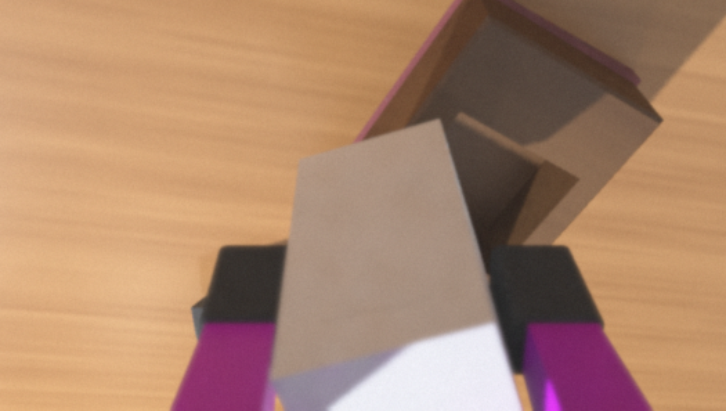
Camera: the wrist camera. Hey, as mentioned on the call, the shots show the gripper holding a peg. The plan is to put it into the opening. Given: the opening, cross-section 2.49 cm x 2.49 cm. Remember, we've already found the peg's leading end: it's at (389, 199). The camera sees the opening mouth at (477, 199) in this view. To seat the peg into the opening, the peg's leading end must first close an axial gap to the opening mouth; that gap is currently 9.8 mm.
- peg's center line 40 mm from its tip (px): (409, 401)
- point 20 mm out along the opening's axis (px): (501, 279)
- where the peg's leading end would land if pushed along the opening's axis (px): (385, 165)

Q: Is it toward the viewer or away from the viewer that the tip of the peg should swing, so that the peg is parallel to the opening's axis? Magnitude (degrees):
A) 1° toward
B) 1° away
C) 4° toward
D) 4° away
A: C

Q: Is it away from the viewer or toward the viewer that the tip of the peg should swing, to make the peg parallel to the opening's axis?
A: toward

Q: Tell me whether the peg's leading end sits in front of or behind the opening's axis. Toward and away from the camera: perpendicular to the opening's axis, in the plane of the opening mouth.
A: in front

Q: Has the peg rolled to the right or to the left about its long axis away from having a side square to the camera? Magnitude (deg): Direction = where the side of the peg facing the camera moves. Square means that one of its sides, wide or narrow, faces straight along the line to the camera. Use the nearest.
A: left, 12°

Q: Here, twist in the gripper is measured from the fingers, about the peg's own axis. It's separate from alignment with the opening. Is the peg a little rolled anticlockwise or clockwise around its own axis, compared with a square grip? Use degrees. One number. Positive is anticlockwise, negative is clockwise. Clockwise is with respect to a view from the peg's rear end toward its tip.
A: 18
